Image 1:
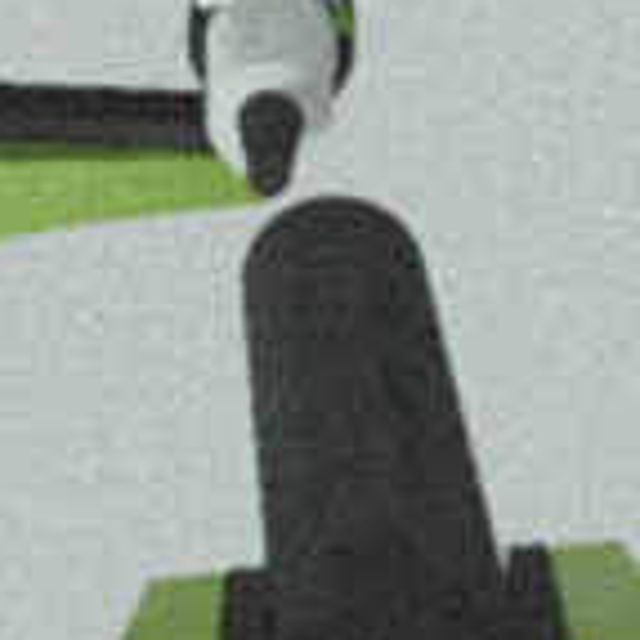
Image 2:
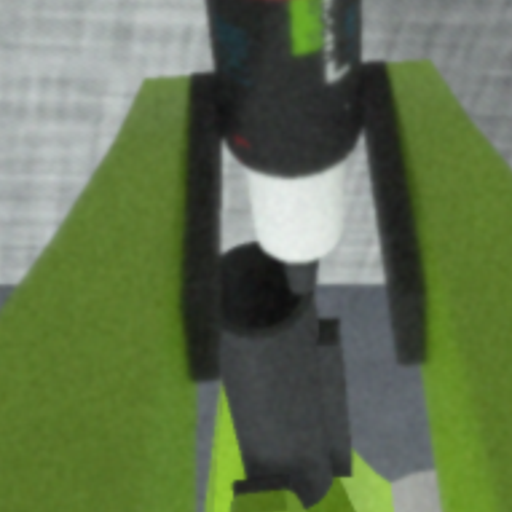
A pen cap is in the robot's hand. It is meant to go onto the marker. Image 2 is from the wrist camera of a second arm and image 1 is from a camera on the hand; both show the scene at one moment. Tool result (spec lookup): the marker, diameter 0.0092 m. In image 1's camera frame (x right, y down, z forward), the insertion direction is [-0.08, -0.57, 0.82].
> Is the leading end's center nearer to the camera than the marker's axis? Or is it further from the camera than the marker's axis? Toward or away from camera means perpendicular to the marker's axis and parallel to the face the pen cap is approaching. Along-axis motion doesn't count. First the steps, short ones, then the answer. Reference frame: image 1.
Image 1: leading end at (333, 281), marker at (269, 178)
Image 2: leading end at (257, 287), marker at (303, 282)
Let g be the gap along the axis, d the offset away from image 1's camera, and s the offset to the right in image 1
s ≈ 4.1 mm
In image 1 it looks 6.2 mm out along the axis: 0.39 g + 0.92 d - 0.03 s = 6.2
In image 2 it looks 0.2 mm out along the axis: 0.55 g + 0.08 d - 0.83 s = 0.2
Solving: g = 5.9 mm, d = 4.4 mm
So: further

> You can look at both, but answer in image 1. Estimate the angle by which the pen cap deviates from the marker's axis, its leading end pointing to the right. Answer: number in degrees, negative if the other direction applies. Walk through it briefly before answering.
Leading end at (333, 281)
30 mm back along its center line: (372, 506)
If it were straight, that would be at (342, 524)
The difference has a component of 30.4 px to the right
At about 18.93 px/mm, that's 30.4 / 18.93 = 1.6 mm
Its back end leans asin(1.6 / 30) = 3° that way, so its leading end points to the left
So: -3

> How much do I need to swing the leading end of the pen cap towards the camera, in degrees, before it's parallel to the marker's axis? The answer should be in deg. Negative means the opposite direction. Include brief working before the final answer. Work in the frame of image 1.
Leading end at (333, 281)
30 mm back along its center line: (372, 506)
If it were straight, that would be at (342, 524)
The difference has a component of 17.7 px nearer to the camera
At about 16.29 px/mm, that's 17.7 / 16.29 = 1.1 mm
Its back end leans asin(1.1 / 30) = 2° that way, so its leading end points further from the camera
So: 2

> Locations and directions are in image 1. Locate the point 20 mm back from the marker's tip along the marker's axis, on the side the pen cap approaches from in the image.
(266, 316)

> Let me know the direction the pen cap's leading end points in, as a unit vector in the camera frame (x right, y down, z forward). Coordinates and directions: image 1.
[-0.14, -0.54, 0.83]

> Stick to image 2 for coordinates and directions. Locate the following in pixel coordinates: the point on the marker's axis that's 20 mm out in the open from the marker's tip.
(309, 382)

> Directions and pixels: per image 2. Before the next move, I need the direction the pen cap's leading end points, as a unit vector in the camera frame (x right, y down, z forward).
[-0.02, -0.60, -0.80]

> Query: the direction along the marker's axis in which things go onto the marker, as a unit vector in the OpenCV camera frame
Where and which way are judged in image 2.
[0.00, -0.65, -0.76]

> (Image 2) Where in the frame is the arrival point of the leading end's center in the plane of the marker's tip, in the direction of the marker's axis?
(254, 256)

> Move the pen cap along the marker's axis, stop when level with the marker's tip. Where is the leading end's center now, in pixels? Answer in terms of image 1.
(332, 243)
